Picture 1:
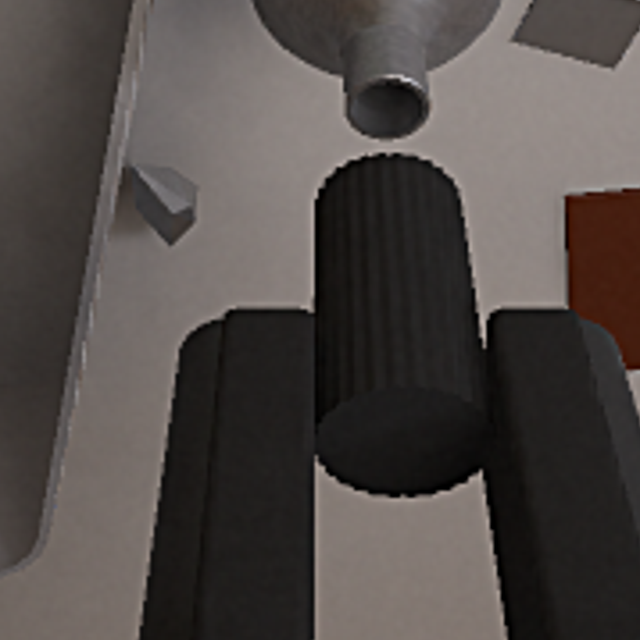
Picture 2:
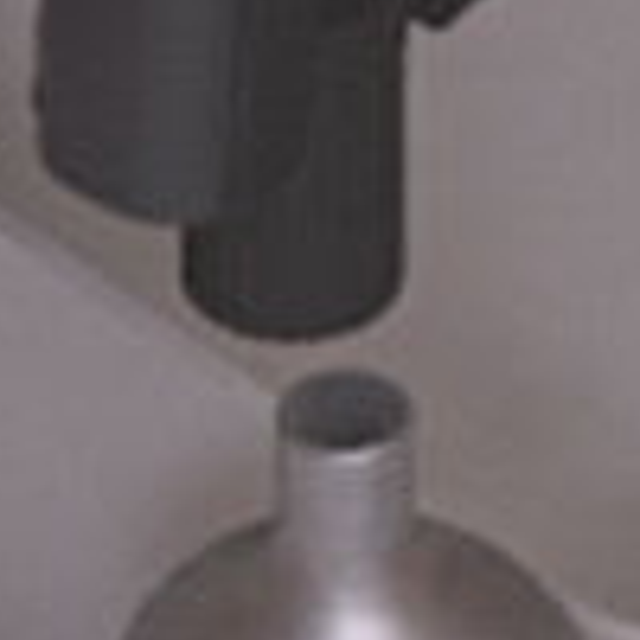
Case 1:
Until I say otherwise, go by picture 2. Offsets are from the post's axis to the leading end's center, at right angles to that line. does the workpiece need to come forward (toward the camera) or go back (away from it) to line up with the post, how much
forward, 3.3 mm
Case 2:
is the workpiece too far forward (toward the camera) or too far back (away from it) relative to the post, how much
too far back, 3.3 mm
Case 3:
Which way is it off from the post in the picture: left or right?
Left
